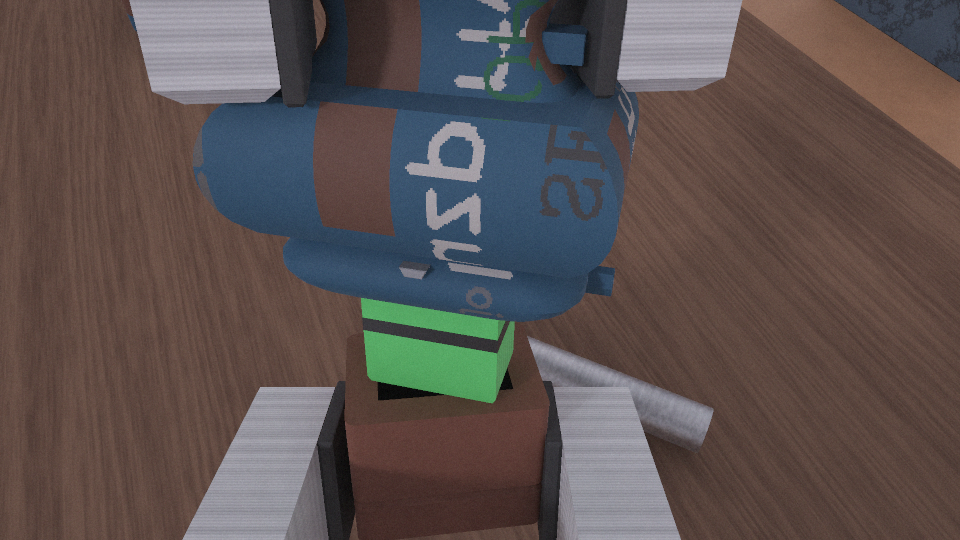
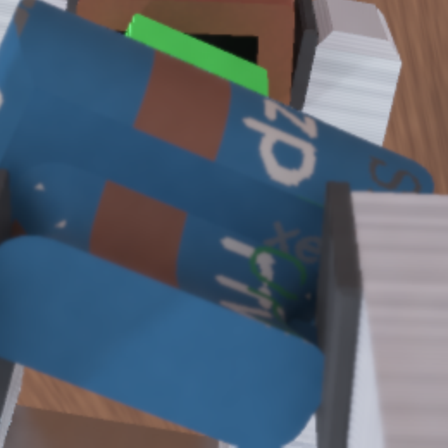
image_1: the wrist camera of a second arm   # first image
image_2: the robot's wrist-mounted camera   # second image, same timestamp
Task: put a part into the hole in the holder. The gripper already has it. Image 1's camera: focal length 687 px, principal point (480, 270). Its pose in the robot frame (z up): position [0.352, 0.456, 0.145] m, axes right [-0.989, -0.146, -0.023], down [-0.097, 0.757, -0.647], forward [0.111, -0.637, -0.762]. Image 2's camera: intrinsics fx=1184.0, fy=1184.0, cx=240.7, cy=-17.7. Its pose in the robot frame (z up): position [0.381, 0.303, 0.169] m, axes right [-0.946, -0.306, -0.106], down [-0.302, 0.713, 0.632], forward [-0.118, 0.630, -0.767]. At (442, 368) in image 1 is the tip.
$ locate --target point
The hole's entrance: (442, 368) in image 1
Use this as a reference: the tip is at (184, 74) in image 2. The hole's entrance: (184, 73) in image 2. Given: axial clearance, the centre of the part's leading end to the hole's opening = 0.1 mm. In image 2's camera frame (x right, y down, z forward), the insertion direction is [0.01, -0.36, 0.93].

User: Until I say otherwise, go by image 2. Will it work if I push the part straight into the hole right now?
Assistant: No. Roll the part 23° counterclockwise, as seen from its back end. Then slide it straight in.

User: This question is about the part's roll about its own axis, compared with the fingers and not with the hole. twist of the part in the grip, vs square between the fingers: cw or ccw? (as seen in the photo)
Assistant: cw

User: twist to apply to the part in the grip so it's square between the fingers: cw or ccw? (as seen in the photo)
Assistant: ccw

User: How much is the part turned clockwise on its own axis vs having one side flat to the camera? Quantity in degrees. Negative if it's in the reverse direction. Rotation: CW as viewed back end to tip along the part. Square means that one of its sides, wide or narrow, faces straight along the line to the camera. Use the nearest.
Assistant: 18
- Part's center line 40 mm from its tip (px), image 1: (438, 81)
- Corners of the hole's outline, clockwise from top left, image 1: (376, 349), (499, 340), (513, 389), (378, 400)
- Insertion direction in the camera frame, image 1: [-0.02, 0.86, 0.51]
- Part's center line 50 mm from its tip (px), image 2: (152, 330)
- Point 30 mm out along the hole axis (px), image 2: (168, 202)
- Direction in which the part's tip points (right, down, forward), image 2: [0.01, -0.36, 0.93]
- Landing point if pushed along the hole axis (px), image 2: (184, 74)
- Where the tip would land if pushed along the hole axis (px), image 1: (442, 369)
